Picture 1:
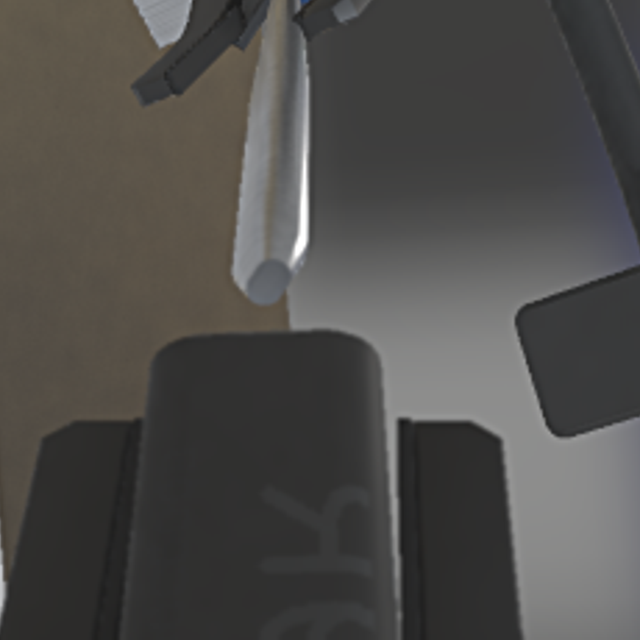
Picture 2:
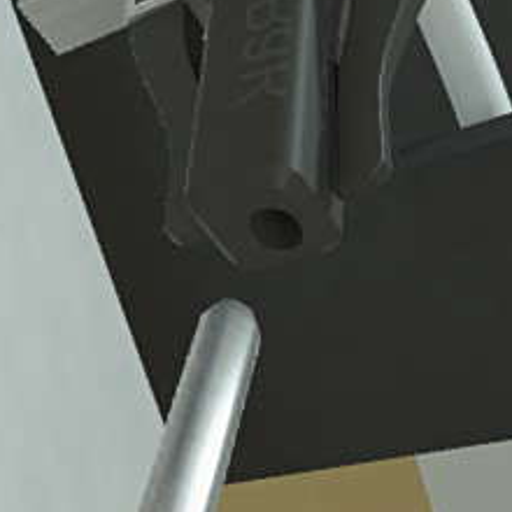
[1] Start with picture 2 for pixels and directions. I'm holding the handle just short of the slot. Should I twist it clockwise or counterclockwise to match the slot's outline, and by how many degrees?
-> Clockwise, 33 degrees.
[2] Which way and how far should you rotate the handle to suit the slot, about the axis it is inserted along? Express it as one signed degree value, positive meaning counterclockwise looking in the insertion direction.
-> -33°
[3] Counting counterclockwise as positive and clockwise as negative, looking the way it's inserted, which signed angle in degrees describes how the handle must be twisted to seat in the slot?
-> -33°
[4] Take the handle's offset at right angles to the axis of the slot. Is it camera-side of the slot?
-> Yes.
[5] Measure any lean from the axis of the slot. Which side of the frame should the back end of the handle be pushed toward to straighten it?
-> Right
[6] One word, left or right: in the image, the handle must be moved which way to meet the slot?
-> right
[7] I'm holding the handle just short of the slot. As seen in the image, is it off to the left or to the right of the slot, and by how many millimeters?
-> To the left, 4.8 mm
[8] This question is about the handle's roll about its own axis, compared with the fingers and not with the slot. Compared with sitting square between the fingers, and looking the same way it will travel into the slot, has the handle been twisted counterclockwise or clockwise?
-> clockwise
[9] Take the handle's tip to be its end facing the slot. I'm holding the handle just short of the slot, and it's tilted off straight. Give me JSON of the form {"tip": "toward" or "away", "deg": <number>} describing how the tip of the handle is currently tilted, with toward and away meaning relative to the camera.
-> {"tip": "away", "deg": 13}
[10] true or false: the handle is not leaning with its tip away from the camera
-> false
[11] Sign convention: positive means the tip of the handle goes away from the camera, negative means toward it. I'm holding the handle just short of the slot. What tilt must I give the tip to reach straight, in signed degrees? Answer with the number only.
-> -13
